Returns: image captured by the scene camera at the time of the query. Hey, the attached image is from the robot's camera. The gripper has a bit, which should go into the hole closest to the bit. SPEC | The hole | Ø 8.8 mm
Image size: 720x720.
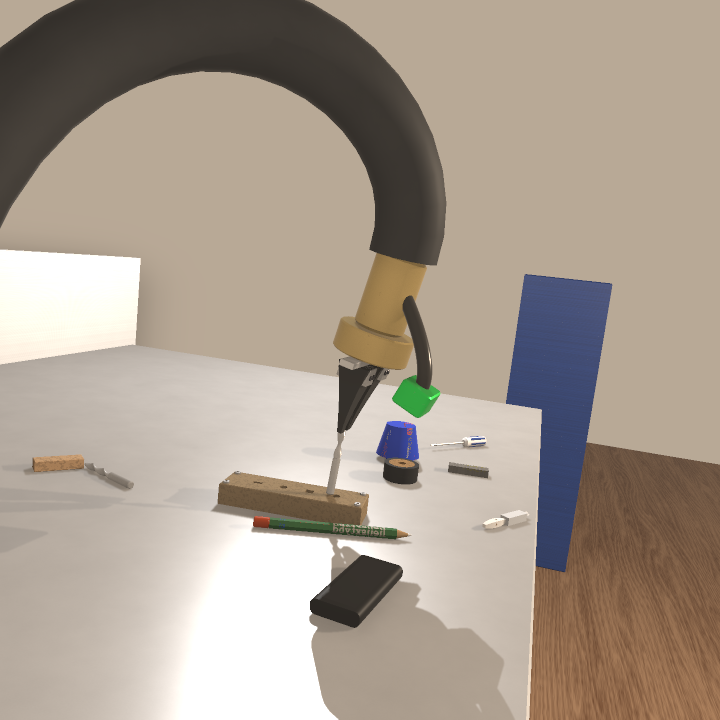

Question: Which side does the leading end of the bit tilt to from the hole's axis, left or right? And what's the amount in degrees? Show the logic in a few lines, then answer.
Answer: Leading end at (329, 494)
50 mm back along its center line: (339, 444)
If it were straight, that would be at (334, 445)
The difference has a component of 4.2 px right
At about 1.0 px/mm, that's 4.2 / 1.0 = 4.2 mm
Its top leans asin(4.2 / 50) = 5° that way, so its leading end points left
So: 5 degrees left
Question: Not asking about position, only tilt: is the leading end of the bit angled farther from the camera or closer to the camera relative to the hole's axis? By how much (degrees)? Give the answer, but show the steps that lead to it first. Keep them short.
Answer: If it were straight, the bit would be seen about 70° from end-on
It's seen about 82° from end-on
Its top leans 82 - 70 = 12° farther from the camera, so its leading end points closer to the camera
So: 12 degrees closer
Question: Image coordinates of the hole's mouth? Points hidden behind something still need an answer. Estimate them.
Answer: (335, 496)
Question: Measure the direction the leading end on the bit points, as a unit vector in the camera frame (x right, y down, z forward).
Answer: [-0.19, 0.98, -0.07]
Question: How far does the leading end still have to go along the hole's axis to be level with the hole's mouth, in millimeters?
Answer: 1.4 mm
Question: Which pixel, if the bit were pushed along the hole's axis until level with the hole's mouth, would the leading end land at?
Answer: (329, 495)
